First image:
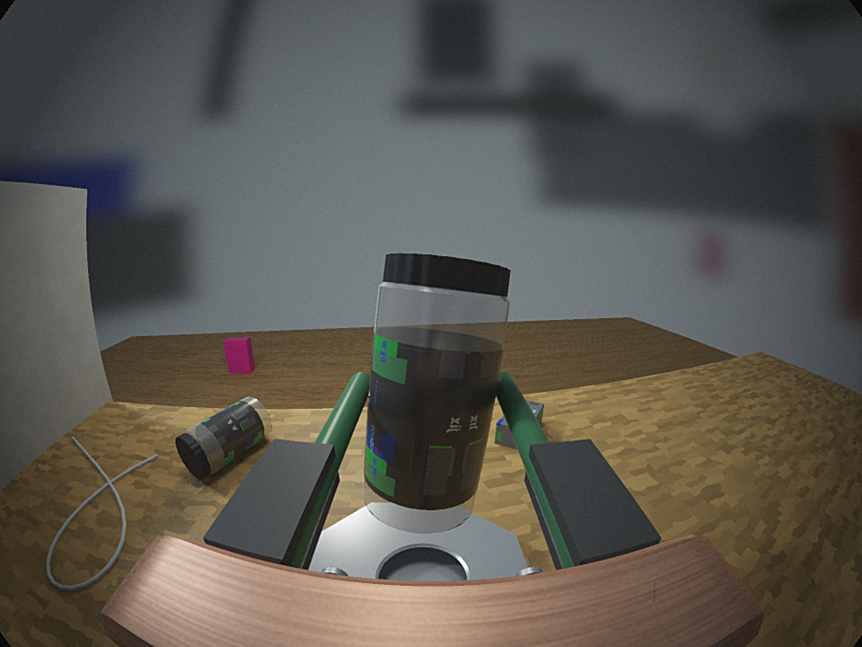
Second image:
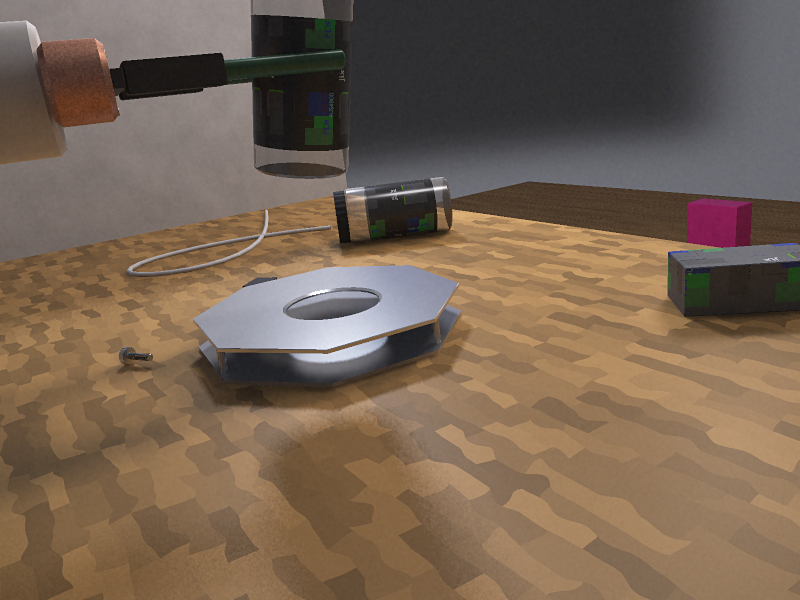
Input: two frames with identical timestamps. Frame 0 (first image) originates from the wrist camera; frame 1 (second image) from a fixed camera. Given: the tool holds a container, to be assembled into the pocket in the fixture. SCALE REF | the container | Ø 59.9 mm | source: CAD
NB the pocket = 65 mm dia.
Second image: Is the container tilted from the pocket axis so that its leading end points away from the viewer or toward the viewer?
away
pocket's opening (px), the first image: (422, 577)
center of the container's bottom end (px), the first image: (418, 500)
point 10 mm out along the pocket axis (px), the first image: (422, 570)
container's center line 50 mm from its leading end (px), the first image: (428, 418)
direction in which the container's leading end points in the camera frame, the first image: [-0.12, 0.99, 0.11]
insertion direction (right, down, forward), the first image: [0.00, 0.97, 0.24]
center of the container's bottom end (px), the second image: (301, 170)
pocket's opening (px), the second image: (332, 302)
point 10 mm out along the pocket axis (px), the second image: (330, 288)
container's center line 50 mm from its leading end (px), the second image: (301, 89)
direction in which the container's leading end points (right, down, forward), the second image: [-0.06, 0.93, 0.36]
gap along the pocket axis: 91.9 mm
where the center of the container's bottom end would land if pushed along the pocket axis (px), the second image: (322, 304)
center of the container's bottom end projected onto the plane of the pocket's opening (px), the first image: (421, 585)
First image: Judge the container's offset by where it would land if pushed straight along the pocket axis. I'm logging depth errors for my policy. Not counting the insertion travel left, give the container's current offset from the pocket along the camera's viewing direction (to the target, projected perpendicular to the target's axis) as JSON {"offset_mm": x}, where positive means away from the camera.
{"offset_mm": -7.5}
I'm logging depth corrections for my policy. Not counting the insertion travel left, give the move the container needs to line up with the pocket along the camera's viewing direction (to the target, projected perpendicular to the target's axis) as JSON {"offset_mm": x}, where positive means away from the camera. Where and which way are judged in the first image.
{"offset_mm": 7.5}
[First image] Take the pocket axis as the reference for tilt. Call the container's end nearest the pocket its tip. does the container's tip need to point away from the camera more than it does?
yes
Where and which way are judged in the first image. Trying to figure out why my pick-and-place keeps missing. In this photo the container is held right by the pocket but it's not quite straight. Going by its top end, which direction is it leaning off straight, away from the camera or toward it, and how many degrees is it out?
Away from the camera, 7°
